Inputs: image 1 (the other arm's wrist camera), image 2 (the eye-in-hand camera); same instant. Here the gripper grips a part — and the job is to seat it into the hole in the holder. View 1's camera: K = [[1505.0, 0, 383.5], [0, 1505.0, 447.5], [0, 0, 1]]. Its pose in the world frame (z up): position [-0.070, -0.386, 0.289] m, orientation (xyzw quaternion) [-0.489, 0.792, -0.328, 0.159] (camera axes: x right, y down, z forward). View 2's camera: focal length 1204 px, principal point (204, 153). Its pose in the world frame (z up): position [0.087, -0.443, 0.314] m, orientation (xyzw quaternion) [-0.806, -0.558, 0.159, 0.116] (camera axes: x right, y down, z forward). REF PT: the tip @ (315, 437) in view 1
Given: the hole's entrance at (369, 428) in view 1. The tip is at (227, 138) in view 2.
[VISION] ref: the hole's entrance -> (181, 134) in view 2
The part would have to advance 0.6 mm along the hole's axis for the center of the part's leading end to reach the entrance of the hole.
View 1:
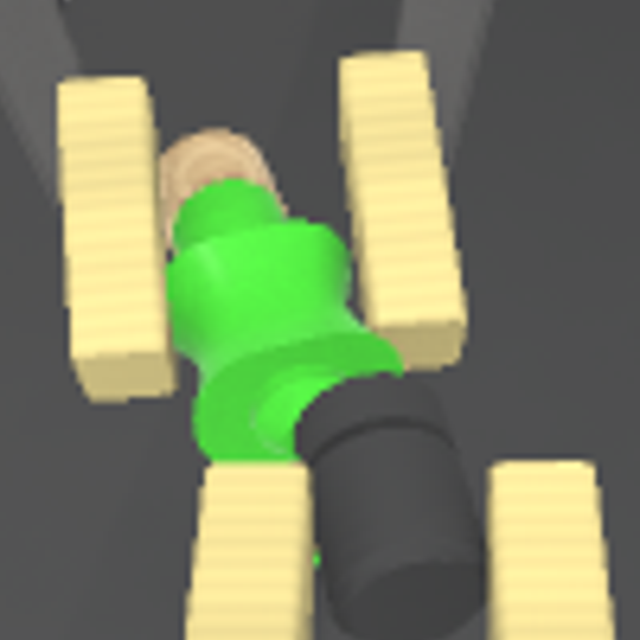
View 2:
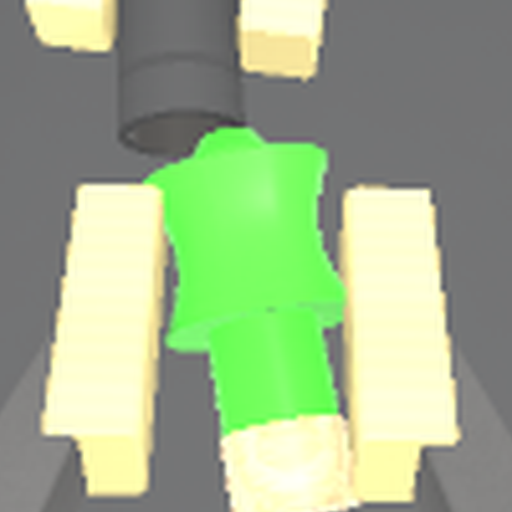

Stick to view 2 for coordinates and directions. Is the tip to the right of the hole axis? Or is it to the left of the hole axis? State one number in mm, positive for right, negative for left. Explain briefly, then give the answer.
Tip at (227, 138), hole at (181, 134)
Gap along the axis ≈ 0.6 mm
Pushed straight in, it lands at (226, 134)
Its miss has a component of 44.9 px right
Scale that way ≈ 7.75 px/mm
Offset = 44.9 / 7.75 = 5.8 mm
So: 5.8
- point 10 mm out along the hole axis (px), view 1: (352, 364)
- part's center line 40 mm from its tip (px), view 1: (222, 215)
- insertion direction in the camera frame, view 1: [0.20, 0.72, -0.67]
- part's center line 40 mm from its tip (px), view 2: (286, 450)
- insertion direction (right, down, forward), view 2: [-0.04, -0.93, 0.35]
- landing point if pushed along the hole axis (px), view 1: (315, 441)
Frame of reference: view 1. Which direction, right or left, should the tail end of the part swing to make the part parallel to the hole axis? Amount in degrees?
right, 7°
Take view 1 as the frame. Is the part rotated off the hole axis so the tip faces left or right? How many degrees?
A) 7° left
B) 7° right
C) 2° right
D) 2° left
B
